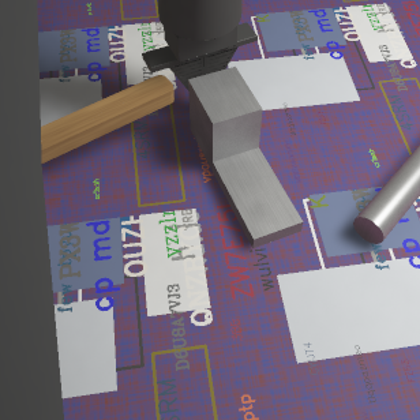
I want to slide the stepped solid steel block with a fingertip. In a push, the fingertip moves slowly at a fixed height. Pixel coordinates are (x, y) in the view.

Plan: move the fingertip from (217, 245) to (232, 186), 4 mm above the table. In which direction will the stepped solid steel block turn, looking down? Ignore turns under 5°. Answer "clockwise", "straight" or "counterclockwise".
counterclockwise
